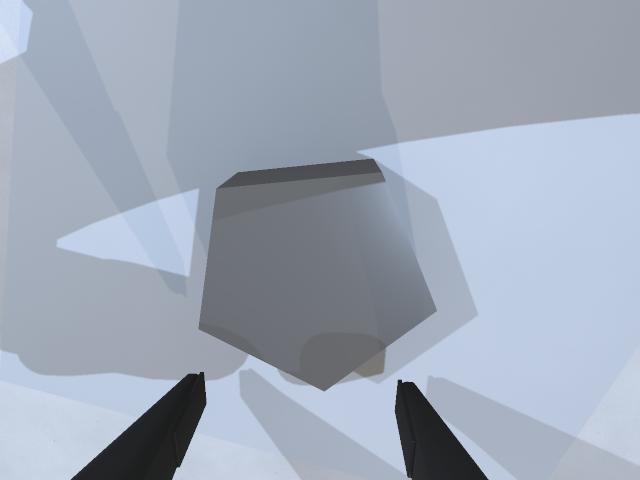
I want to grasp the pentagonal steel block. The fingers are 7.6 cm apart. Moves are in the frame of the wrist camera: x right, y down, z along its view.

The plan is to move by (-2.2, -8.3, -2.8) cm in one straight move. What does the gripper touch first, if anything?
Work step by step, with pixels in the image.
Path of the gripper's tip: (300, 391) to (228, 171)
Height above the table: 2.0 cm to 2.0 cm
After 2.2 cm, a finger hits the pentagonal steel block at (393, 342).
Answer: The pentagonal steel block

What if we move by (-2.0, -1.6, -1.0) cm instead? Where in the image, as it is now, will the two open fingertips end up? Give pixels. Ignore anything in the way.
(145, 355) and (348, 363)

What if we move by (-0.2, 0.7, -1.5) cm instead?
(189, 421) and (398, 430)
